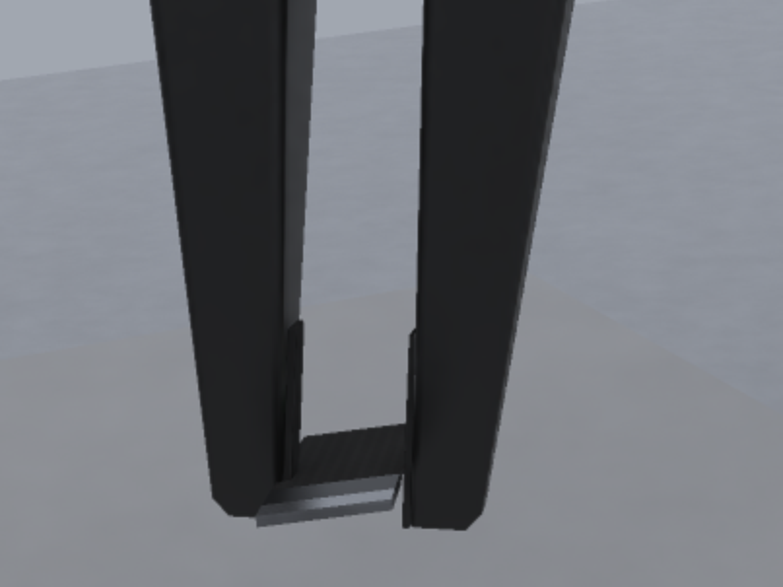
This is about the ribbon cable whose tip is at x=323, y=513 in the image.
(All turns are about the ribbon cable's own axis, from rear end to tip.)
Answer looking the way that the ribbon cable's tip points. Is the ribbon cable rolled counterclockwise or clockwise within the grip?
Clockwise

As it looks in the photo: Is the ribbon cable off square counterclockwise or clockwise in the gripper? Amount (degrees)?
10° counterclockwise

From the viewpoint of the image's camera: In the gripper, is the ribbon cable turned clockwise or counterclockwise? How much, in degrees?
10° counterclockwise

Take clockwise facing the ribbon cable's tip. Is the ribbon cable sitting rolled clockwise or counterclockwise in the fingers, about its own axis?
Counterclockwise
